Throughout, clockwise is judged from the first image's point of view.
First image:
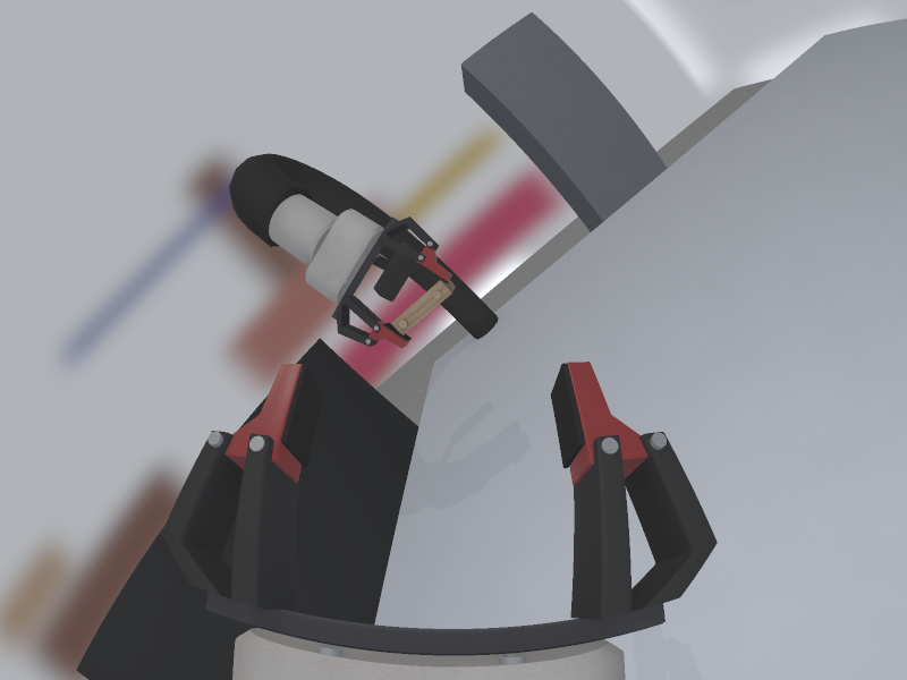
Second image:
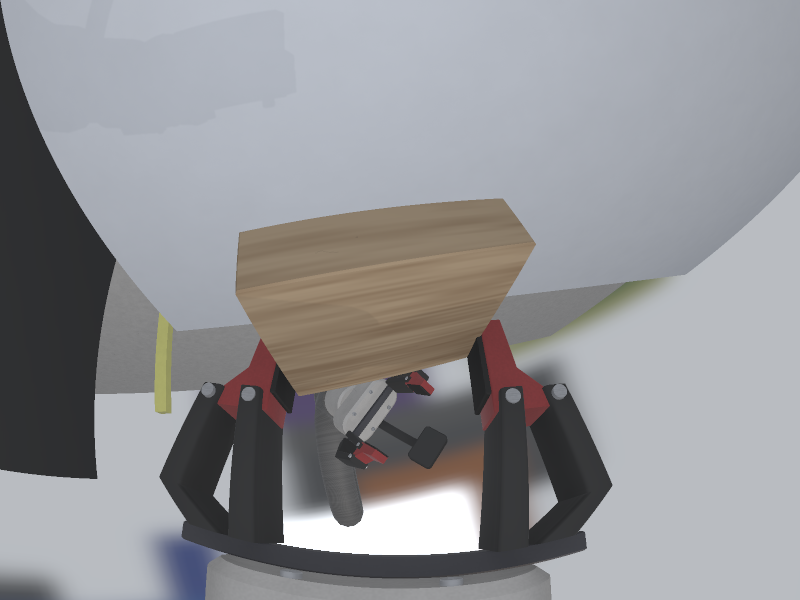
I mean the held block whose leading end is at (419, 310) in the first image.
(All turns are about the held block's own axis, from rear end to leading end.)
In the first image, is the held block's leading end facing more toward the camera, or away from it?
toward
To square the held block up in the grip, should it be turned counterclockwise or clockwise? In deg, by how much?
16° counterclockwise
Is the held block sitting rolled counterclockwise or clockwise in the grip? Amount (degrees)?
16° clockwise
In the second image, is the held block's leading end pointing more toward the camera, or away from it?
away
